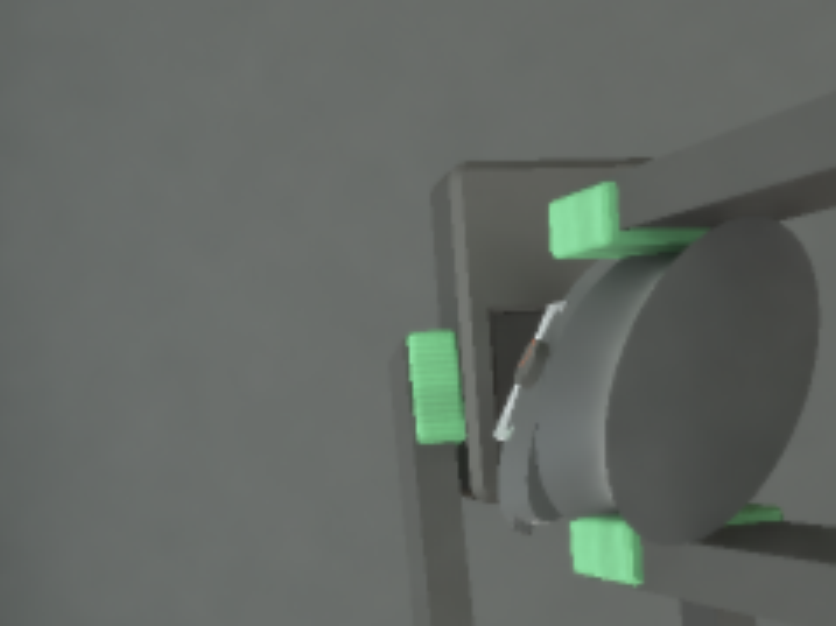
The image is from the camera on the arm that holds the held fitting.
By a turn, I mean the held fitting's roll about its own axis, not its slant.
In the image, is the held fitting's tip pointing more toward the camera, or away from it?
Away

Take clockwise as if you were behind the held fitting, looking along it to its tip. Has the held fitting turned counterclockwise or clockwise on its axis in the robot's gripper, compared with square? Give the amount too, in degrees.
28° clockwise

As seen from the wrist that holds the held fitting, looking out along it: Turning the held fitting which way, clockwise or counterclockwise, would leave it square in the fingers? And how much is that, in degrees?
28° counterclockwise

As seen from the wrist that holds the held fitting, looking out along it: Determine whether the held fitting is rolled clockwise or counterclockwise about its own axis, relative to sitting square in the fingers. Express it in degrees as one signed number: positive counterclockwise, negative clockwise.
-28
